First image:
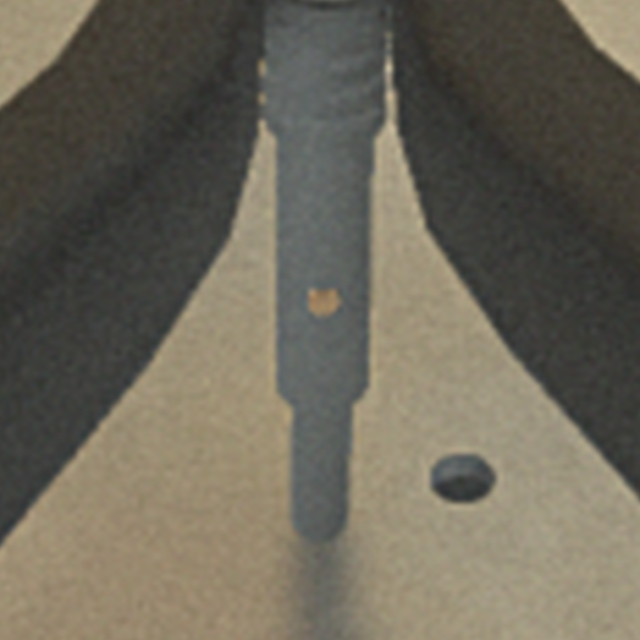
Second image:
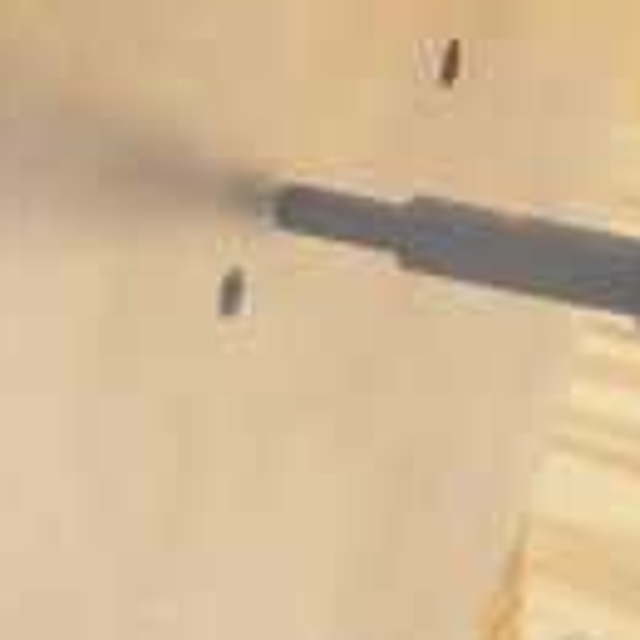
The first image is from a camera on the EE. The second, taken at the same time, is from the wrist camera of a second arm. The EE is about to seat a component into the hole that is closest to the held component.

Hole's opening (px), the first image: (462, 478)
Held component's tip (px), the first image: (320, 518)
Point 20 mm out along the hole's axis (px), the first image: (462, 221)
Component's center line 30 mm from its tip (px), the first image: (325, 123)
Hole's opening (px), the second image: (231, 293)
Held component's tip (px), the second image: (284, 206)
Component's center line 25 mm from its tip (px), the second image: (581, 266)
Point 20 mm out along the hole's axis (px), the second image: (472, 347)
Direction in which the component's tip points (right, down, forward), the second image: [-0.90, -0.25, 0.37]
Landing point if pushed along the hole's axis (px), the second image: (282, 205)
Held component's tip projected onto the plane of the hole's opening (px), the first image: (320, 521)
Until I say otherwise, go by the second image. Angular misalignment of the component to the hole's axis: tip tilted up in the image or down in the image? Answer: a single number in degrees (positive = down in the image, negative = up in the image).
0.3
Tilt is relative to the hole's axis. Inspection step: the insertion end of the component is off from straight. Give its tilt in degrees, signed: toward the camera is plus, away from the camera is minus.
-2.1°
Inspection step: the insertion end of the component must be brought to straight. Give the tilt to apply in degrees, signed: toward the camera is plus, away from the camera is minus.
2.1°
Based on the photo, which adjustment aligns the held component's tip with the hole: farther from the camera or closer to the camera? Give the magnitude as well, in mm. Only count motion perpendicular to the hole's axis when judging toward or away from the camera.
Closer, 6.4 mm
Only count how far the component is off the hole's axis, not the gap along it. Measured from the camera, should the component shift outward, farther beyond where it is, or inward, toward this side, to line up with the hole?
Inward
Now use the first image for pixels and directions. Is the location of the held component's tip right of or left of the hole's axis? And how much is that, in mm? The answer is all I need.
Left, 9.2 mm
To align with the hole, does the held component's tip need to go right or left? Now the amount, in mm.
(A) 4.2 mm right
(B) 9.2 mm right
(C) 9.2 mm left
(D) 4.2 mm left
B
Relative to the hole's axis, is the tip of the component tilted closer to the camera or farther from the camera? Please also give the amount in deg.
Farther, 1.3°
